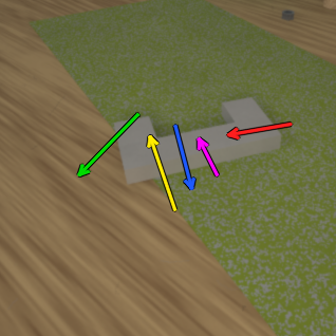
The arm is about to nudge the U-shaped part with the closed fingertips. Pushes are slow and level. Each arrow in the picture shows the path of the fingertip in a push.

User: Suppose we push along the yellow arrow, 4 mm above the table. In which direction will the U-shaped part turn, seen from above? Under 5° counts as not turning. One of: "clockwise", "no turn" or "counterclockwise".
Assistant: clockwise

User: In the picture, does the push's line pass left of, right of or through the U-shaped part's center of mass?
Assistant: Left of it

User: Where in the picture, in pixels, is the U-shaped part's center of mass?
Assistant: (198, 139)

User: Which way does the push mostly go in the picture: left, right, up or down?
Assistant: up

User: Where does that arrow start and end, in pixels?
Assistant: From (174, 209) to (150, 136)
